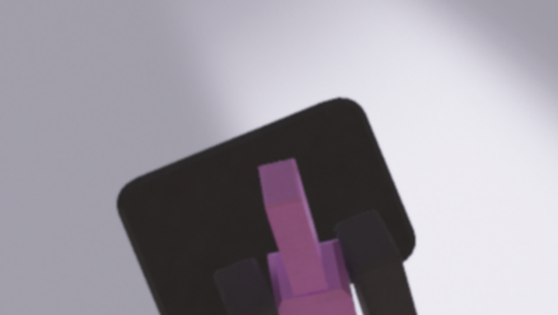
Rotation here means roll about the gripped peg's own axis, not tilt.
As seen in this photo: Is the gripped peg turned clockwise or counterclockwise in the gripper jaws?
Clockwise
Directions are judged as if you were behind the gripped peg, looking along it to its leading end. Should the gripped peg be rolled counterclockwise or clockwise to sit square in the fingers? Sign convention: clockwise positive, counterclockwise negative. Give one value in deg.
11
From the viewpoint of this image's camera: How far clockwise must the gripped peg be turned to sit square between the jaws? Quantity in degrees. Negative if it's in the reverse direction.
-11
